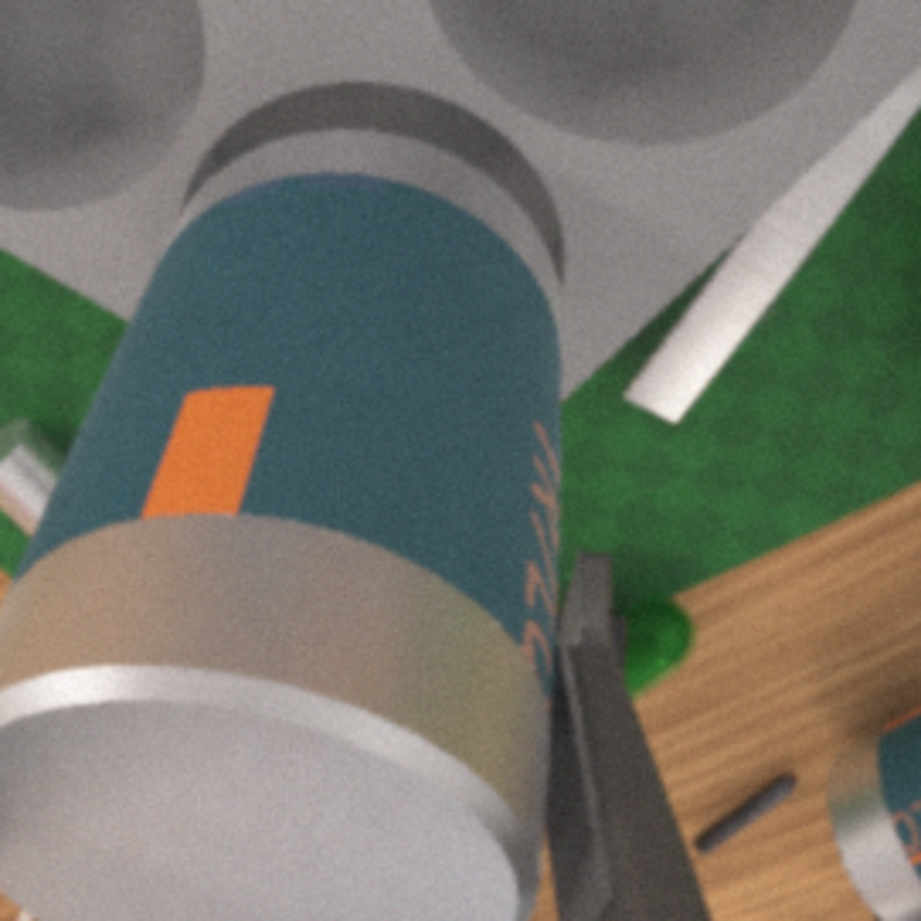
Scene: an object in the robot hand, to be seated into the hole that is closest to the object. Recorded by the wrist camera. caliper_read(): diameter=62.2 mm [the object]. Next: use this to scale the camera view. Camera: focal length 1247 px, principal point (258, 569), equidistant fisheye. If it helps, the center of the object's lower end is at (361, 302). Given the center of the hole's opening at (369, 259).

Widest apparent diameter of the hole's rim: 388 px
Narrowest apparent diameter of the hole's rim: 324 px
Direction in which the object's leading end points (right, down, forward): [0.19, -0.71, 0.67]
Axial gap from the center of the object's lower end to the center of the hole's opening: 11.8 mm
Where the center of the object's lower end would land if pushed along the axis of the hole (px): (369, 263)
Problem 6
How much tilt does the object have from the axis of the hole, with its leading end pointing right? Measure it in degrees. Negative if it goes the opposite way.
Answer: 0
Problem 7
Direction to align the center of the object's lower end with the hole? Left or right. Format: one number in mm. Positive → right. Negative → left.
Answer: -0.2
